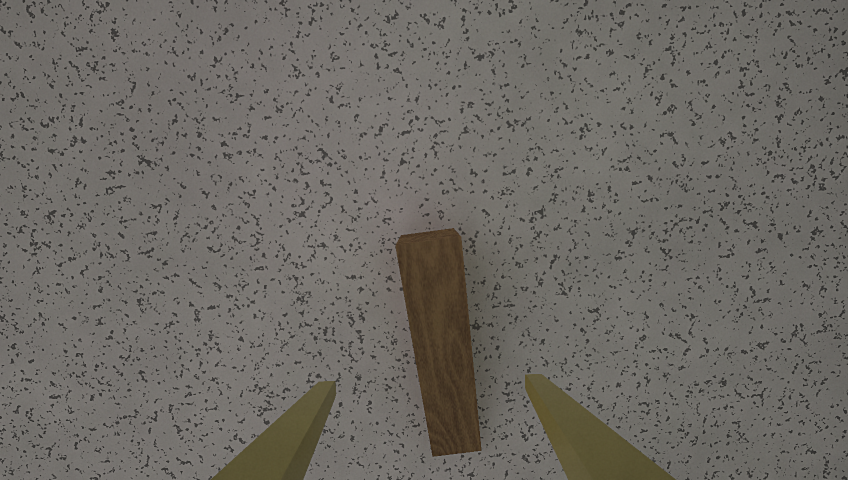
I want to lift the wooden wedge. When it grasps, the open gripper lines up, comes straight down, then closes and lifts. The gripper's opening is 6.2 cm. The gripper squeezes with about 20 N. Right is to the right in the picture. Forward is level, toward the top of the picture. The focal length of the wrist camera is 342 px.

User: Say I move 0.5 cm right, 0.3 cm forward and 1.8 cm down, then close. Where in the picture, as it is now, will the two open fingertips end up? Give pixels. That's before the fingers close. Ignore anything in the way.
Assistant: (360, 353) and (523, 347)

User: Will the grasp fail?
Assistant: Yes
